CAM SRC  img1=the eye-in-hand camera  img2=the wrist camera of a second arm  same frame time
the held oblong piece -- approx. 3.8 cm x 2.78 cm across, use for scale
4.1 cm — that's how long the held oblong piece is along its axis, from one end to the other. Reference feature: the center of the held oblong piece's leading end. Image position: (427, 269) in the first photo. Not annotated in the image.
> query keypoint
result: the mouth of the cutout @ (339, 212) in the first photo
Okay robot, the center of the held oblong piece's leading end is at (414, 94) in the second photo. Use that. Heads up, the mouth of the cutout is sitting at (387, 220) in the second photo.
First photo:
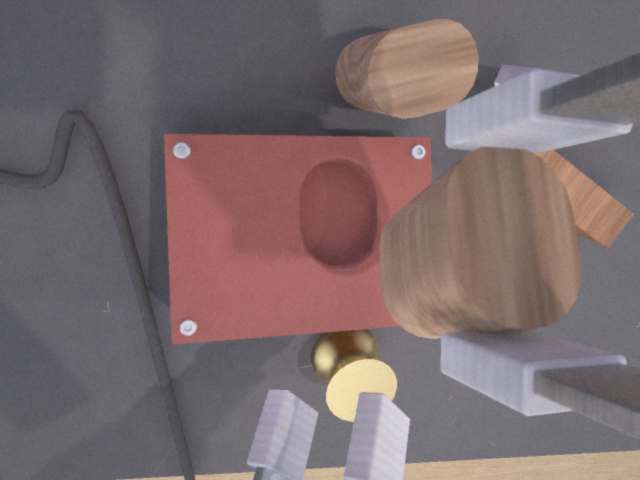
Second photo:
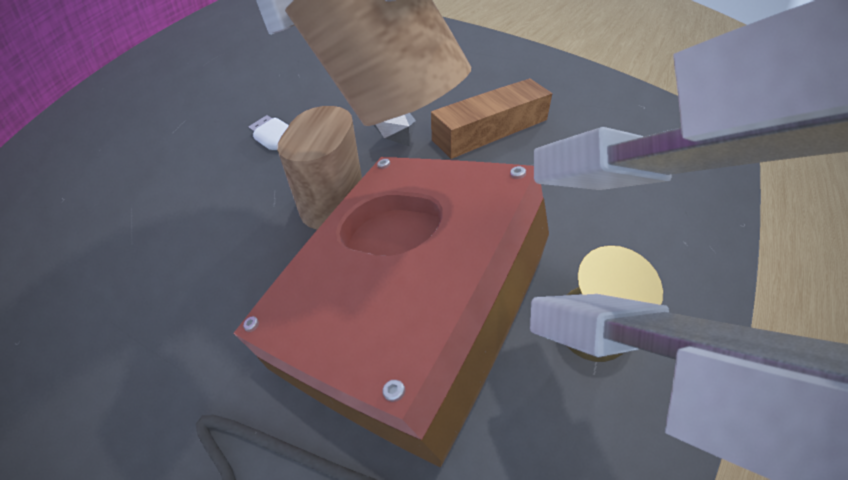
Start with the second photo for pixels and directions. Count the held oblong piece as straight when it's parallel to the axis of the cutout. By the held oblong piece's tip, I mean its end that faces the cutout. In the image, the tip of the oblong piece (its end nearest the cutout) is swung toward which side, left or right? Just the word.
right

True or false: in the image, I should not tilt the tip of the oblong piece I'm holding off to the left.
False

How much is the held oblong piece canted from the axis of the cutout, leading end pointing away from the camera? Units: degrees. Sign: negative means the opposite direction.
-10

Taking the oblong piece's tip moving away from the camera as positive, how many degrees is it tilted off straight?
-10°

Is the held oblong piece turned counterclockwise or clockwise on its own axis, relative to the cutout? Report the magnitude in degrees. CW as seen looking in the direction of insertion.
Clockwise, 3°

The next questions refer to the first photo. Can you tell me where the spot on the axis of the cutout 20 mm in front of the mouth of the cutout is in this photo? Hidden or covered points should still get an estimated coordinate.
(356, 209)

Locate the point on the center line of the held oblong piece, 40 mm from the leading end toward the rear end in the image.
(511, 233)

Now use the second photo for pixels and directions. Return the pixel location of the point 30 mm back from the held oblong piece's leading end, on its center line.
(359, 7)

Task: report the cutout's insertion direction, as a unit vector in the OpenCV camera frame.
[0.30, 0.70, 0.65]

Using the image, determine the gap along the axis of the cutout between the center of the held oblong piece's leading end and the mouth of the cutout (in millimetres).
39.8 mm

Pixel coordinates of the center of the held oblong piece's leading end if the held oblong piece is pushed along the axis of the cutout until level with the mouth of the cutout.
(450, 198)

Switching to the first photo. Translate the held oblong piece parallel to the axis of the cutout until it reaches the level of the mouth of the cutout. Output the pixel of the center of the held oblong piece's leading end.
(379, 261)

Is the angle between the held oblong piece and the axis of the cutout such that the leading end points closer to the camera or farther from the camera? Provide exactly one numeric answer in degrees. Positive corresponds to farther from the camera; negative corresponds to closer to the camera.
1
